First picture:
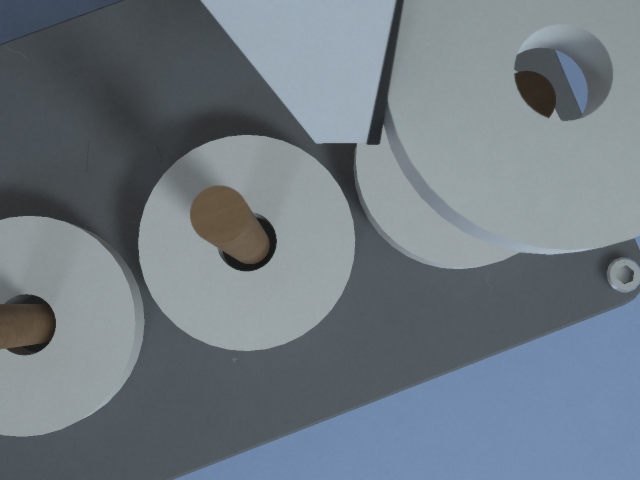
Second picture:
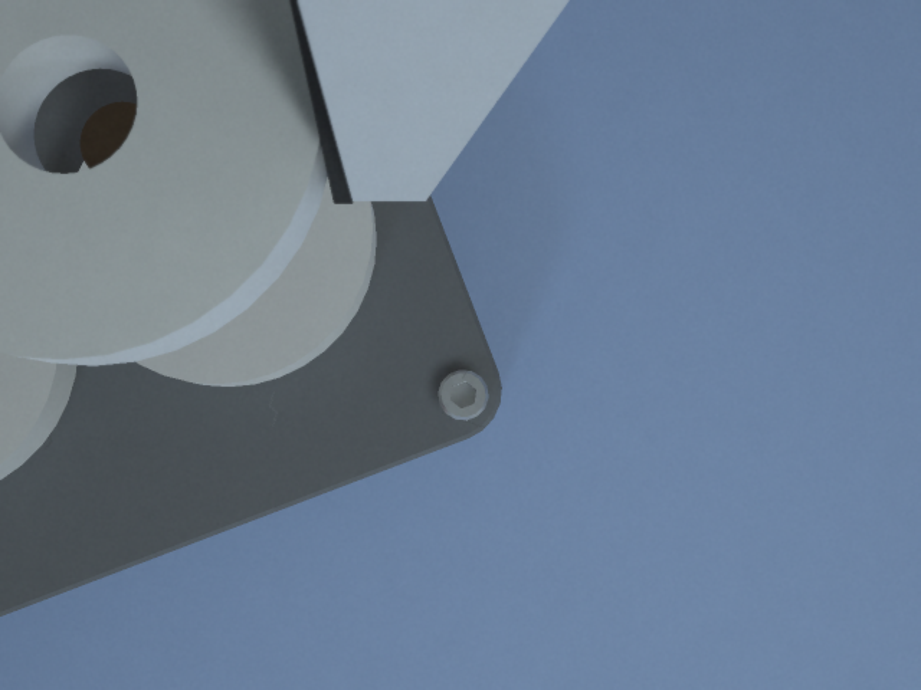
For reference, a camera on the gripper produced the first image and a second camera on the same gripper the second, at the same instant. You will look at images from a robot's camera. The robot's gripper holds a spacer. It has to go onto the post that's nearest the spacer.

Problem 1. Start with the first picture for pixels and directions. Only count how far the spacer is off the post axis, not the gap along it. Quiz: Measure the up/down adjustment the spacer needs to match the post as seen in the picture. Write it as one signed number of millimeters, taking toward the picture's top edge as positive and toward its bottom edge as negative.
+0.9 mm

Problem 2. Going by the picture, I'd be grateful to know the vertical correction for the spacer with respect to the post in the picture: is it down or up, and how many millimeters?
Up, 0.9 mm
